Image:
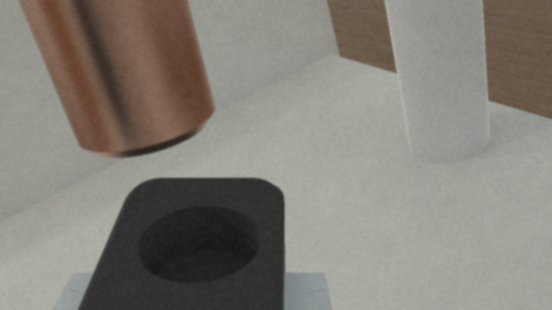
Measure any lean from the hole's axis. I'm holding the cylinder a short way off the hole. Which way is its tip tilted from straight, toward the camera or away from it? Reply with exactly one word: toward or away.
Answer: toward

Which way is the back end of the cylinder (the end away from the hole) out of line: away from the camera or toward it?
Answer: Away from the camera

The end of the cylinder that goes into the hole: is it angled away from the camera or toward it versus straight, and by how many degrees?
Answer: Toward the camera, 8°

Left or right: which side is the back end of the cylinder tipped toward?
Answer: Left

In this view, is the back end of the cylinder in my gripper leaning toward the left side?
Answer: Yes

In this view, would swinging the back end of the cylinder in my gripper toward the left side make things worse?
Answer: Yes

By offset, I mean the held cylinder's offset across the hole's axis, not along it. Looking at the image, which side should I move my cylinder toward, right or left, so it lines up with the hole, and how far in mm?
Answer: Right, 5.5 mm

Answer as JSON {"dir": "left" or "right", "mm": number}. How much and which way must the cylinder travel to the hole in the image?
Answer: {"dir": "right", "mm": 5.5}

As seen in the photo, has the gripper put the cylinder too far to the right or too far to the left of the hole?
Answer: It has put it too far to the left.
